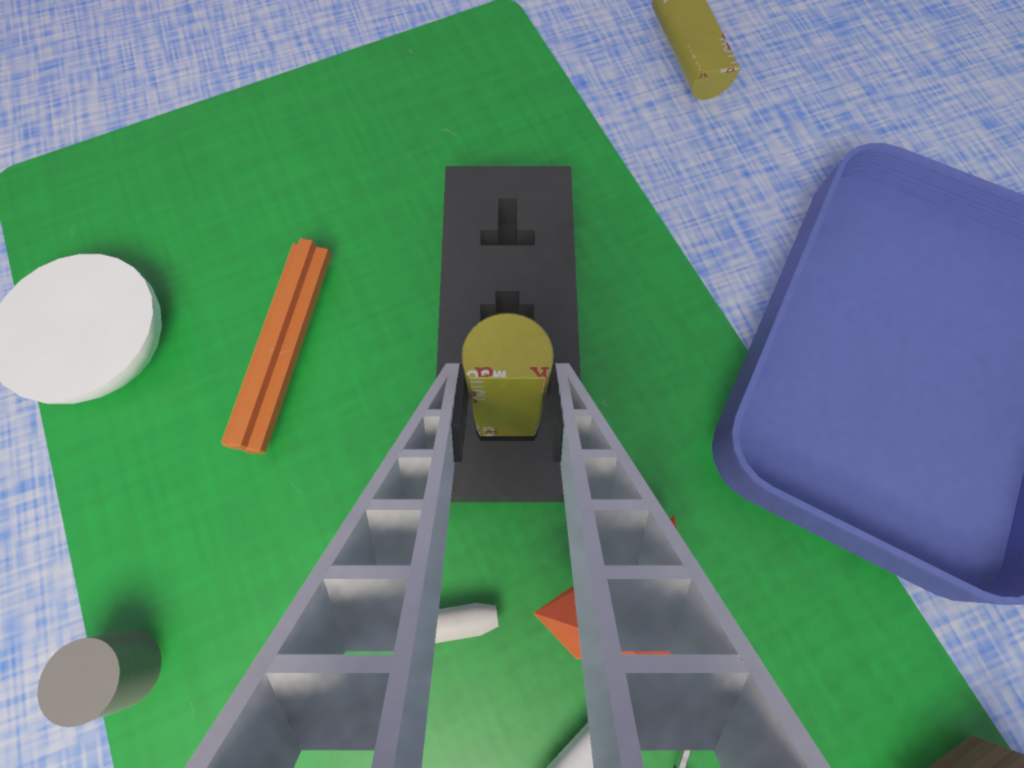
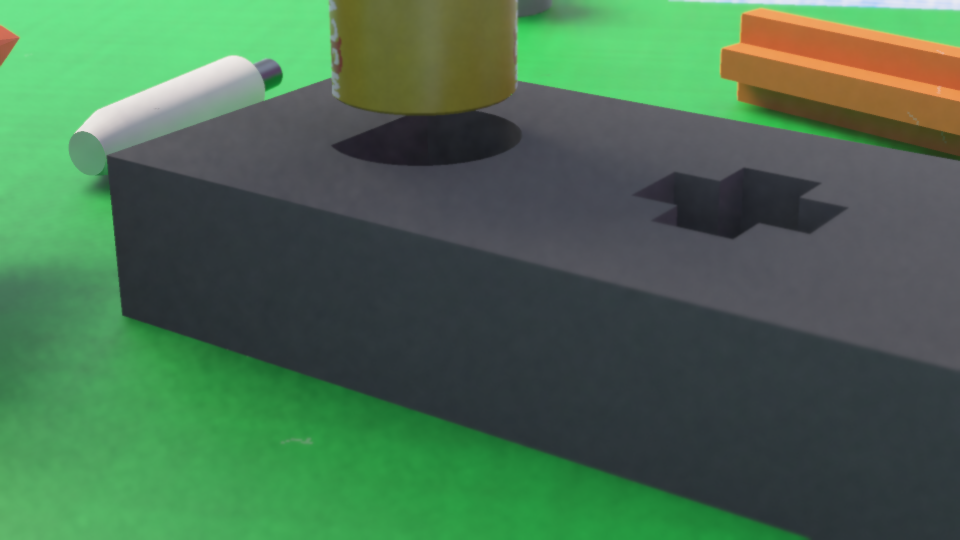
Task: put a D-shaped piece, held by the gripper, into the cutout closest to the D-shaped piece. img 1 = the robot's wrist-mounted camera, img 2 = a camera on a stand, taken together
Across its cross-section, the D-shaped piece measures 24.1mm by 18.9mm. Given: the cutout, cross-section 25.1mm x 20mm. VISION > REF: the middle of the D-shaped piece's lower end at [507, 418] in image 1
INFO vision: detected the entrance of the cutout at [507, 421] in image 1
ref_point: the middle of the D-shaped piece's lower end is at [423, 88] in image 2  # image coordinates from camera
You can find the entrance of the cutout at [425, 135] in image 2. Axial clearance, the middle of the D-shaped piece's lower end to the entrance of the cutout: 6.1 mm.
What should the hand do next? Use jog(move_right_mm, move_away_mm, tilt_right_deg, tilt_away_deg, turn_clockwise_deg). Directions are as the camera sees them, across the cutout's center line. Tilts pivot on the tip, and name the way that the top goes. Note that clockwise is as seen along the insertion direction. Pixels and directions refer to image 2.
jog(0.1, -0.1, 0, 0, 0)
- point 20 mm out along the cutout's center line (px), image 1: [507, 407]
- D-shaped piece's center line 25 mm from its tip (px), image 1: [507, 398]
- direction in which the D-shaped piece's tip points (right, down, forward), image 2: [0.00, 0.92, 0.38]
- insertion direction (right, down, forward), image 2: [0.01, 0.93, 0.38]
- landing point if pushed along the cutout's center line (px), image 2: [424, 134]
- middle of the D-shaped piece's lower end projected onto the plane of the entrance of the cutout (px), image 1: [507, 422]
